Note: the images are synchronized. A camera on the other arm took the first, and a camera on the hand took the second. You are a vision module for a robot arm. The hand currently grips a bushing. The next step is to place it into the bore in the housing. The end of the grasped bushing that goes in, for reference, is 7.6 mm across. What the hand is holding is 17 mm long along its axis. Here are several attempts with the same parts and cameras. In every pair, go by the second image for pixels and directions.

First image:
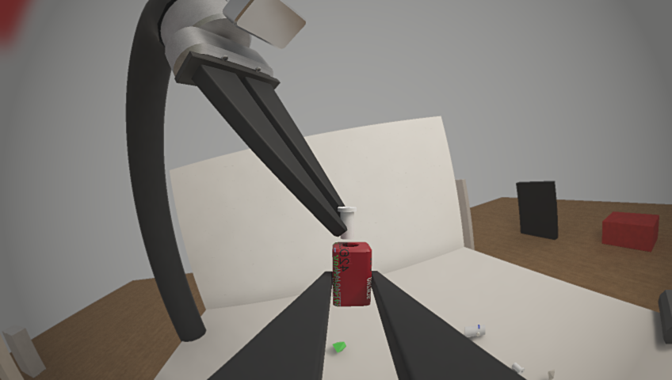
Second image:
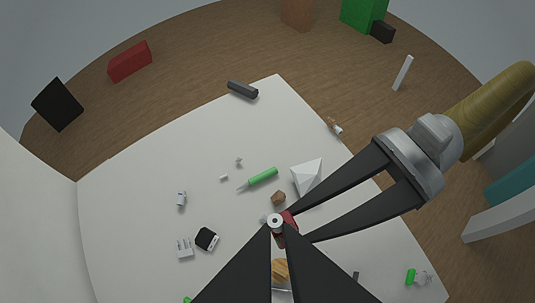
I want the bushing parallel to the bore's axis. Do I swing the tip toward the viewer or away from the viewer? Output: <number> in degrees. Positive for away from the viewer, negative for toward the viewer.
0
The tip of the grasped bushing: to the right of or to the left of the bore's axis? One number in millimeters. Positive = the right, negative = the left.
-2.9

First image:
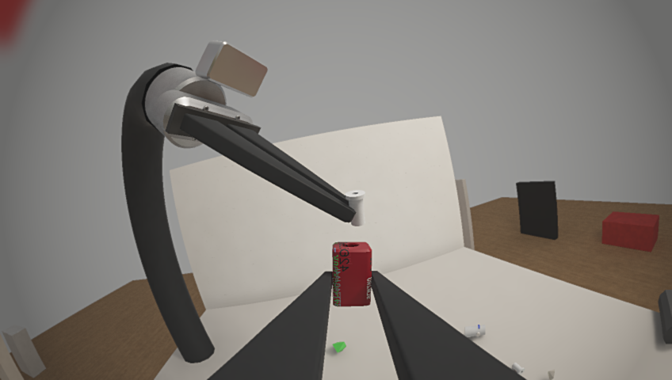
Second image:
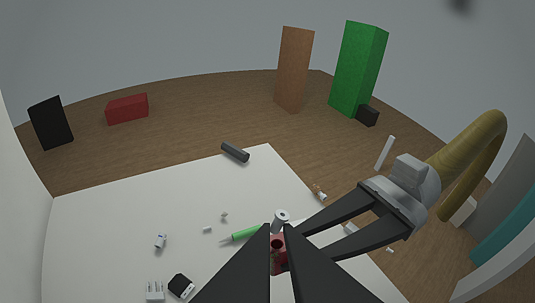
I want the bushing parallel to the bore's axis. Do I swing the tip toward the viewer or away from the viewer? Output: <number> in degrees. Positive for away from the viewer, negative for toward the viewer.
1
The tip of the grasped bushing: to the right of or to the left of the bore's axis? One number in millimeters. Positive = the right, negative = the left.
-2.4

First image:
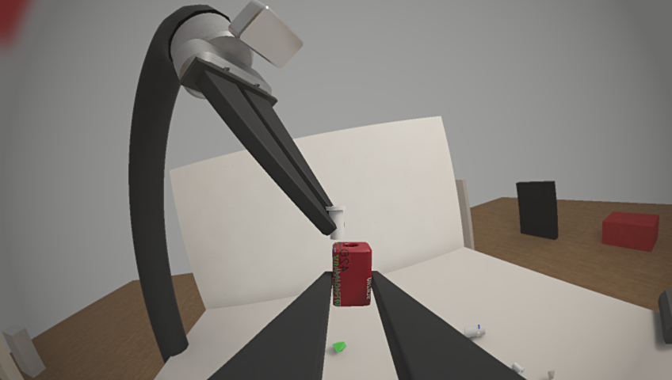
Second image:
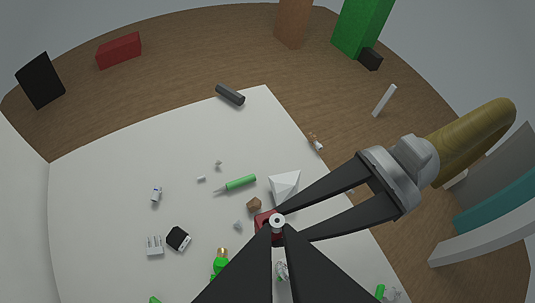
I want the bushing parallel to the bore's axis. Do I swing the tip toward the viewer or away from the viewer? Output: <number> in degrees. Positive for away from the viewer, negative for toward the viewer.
-4
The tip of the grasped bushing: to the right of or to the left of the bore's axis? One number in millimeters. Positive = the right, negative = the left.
6.2

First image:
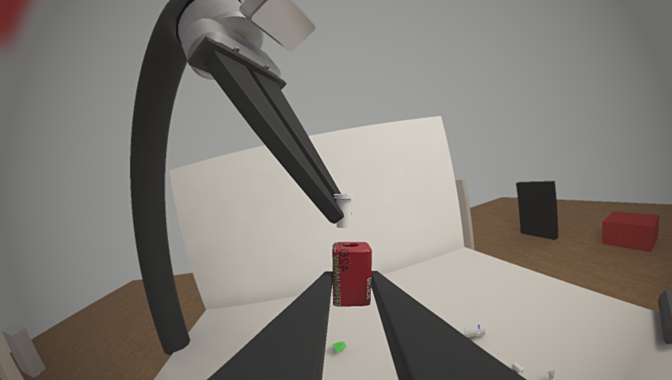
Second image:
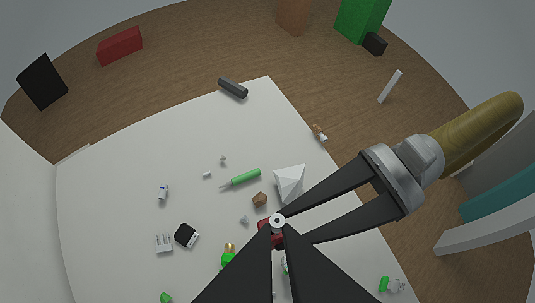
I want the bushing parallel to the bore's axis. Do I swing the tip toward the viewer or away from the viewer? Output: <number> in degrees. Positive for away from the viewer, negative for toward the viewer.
0
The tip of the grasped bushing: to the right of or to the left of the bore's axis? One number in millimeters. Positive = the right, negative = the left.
3.8

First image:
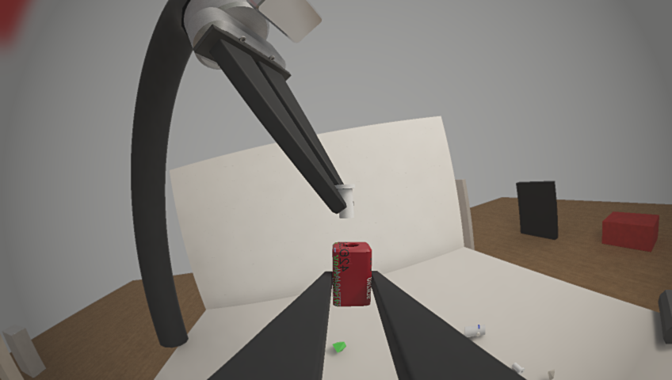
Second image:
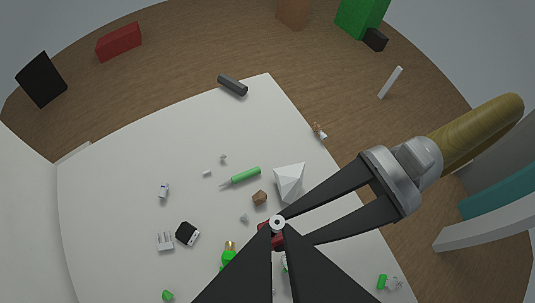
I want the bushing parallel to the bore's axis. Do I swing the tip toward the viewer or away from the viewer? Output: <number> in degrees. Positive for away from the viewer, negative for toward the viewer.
-3
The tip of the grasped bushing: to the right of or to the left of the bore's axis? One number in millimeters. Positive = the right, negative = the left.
4.1
